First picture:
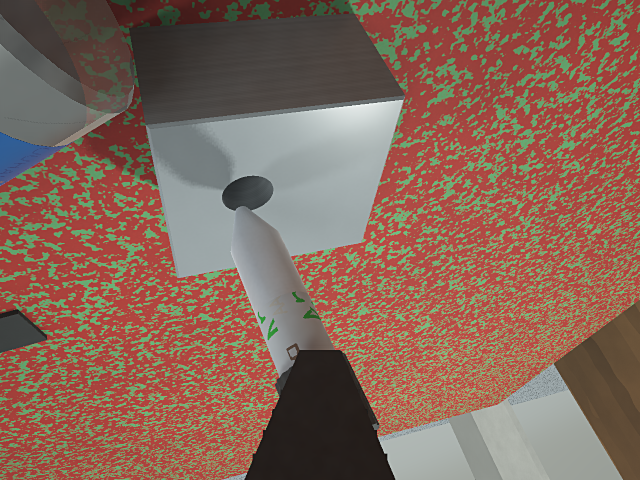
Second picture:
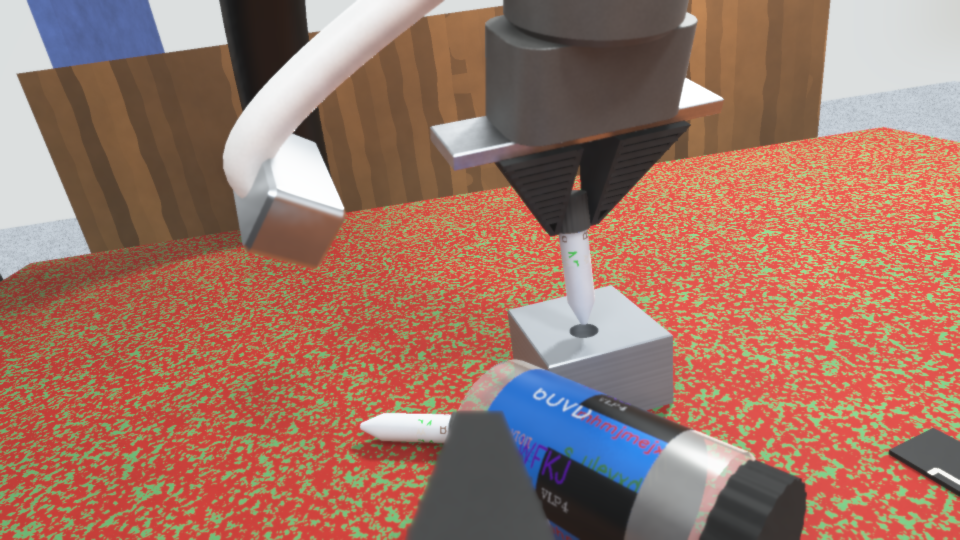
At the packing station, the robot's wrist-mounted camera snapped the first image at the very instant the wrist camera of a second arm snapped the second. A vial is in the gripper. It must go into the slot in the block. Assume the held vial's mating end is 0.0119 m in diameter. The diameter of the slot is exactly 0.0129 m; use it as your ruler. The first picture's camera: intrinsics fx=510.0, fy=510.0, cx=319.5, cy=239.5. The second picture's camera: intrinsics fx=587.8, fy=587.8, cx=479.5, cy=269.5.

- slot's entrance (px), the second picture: [583, 330]
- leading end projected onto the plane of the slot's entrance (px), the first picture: [236, 193]
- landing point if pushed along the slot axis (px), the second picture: [584, 333]
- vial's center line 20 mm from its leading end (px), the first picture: [270, 277]

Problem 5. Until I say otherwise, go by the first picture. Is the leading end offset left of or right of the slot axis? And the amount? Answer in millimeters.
3 mm left
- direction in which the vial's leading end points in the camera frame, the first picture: [-0.40, -0.76, 0.52]
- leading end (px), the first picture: [241, 210]

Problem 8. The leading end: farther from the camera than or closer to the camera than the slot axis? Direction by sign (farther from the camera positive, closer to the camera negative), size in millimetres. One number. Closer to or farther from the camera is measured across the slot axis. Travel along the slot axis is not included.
-1
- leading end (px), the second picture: [584, 323]
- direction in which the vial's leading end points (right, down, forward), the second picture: [0.16, 0.94, 0.30]
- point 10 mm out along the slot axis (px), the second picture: [582, 310]
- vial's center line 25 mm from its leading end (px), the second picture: [577, 269]
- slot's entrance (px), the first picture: [247, 194]
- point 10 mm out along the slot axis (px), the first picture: [257, 225]
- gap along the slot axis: 5 mm

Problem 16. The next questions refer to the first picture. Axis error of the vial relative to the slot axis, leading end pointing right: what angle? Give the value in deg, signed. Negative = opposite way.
-6
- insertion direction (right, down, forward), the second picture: [0.13, 0.91, 0.39]
